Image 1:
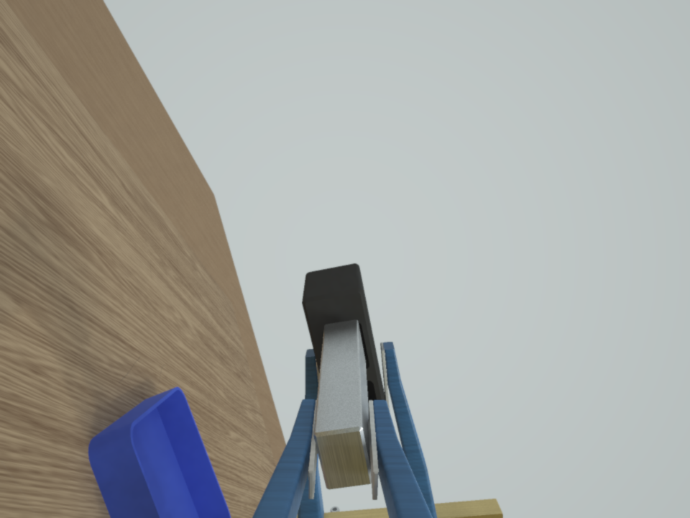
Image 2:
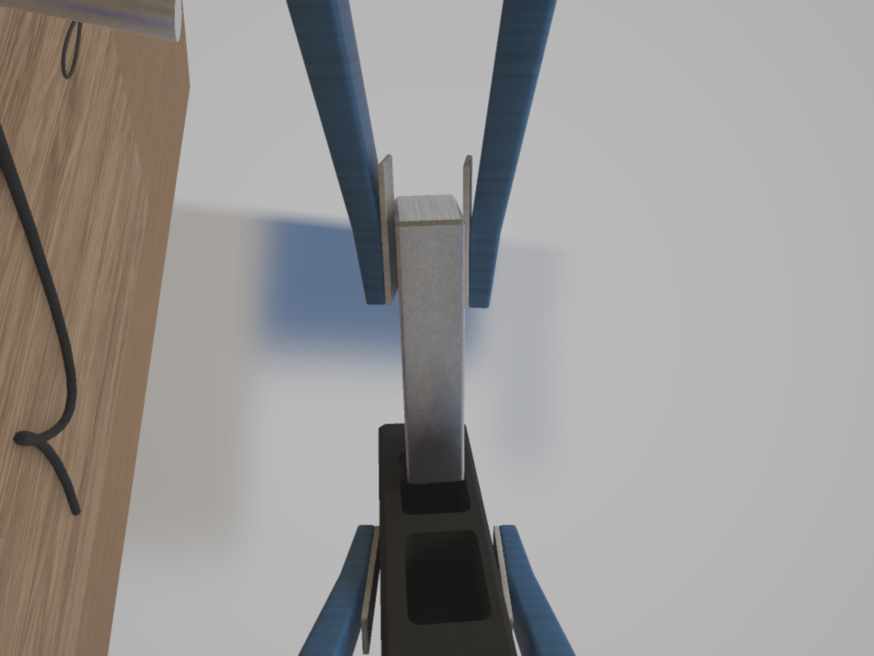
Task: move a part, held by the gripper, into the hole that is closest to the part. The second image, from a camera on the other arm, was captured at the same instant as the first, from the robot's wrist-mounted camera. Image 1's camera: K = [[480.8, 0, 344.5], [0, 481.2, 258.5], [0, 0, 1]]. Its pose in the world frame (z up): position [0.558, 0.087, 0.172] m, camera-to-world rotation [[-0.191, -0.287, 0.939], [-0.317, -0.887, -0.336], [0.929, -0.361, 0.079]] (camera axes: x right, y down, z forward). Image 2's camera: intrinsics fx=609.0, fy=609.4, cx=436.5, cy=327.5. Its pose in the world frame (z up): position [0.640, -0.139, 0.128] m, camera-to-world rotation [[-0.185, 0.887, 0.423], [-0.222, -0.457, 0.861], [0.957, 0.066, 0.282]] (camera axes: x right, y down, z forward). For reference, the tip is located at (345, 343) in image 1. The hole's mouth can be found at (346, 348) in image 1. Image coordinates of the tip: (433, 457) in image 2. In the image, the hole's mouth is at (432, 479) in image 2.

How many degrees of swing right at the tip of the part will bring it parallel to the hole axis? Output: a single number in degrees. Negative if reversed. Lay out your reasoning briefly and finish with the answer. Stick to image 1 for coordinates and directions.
Tip at (345, 343)
50 mm back along its center line: (344, 419)
If it were straight, that would be at (349, 420)
The difference has a component of 4.8 px left
At about 3.04 px/mm, that's 4.8 / 3.04 = 1.6 mm
Its tail end leans asin(1.6 / 50) = 2° that way, so its tip points right
So: -2
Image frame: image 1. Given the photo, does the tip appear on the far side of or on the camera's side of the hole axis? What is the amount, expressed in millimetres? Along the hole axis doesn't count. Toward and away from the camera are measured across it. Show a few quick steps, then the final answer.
Image 1: tip at (345, 343), hole at (346, 348)
Image 2: tip at (433, 457), hole at (432, 479)
Let g be the gap along the axis, d the offset away from image 1's camera, and s the offset to the right in image 1
s ≈ -0.2 mm
In image 1 it looks -2.4 mm out along the axis: 0.51 g + 0.86 d = -2.4
In image 2 it looks 5.7 mm out along the axis: 0.75 g - 0.66 d - 0.03 s = 5.7
Solving: g = 3.4 mm, d = -4.8 mm
So: camera's side, 4.8 mm
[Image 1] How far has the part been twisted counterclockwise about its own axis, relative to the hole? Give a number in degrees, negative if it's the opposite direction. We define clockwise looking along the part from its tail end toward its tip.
-1
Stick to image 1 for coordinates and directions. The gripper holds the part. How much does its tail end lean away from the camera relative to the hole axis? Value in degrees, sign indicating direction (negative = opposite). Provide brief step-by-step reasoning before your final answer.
Tip at (345, 343)
50 mm back along its center line: (344, 419)
If it were straight, that would be at (349, 420)
The difference has a component of 1.2 px towards the camera
At about 2.5 px/mm, that's 1.2 / 2.5 = 0.5 mm
Its tail end leans asin(0.5 / 50) = 1° that way, so its tip points away from the camera
So: -1
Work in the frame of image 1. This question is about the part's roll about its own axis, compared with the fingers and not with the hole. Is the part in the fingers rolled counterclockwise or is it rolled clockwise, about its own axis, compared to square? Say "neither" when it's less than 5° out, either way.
counterclockwise
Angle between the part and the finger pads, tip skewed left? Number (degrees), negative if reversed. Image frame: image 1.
0
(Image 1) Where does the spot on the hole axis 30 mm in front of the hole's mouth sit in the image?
(348, 390)
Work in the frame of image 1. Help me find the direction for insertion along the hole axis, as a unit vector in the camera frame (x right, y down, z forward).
[-0.03, -0.35, 0.94]
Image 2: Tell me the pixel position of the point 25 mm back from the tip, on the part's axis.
(431, 378)
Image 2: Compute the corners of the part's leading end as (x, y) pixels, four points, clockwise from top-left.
(408, 436), (453, 434), (460, 480), (411, 484)
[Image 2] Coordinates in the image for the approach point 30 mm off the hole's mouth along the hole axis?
(434, 383)
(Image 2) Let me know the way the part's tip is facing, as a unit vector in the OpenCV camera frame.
[0.02, 0.89, 0.46]
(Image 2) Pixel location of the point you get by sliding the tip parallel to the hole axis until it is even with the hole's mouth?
(433, 467)
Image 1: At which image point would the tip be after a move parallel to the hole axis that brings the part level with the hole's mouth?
(345, 339)
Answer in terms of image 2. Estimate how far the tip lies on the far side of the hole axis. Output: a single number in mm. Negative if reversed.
4.8
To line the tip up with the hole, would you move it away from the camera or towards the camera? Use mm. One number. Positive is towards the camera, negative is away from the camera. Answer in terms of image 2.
4.8
